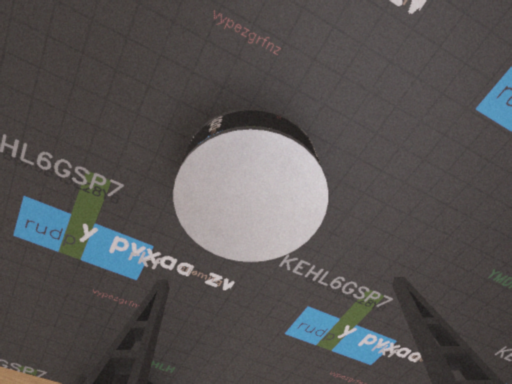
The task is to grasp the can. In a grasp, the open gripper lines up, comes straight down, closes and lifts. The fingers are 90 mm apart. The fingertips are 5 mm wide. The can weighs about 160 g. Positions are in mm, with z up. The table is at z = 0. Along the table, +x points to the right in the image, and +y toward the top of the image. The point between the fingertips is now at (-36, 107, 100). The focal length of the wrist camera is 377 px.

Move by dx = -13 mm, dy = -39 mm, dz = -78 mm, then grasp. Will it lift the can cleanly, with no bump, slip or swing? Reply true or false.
false

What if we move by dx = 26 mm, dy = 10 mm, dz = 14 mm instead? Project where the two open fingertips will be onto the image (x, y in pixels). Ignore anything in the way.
(230, 291) and (482, 288)

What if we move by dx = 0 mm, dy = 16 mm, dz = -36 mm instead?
(180, 202) and (375, 199)

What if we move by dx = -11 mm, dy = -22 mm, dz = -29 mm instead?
(162, 276) and (344, 274)

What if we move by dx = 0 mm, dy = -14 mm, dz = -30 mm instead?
(183, 260) and (368, 258)

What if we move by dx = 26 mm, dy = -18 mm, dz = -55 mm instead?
(238, 236) and (401, 234)

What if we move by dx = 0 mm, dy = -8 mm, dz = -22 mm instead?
(179, 263) and (374, 261)

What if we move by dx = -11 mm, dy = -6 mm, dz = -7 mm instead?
(148, 283) and (360, 281)
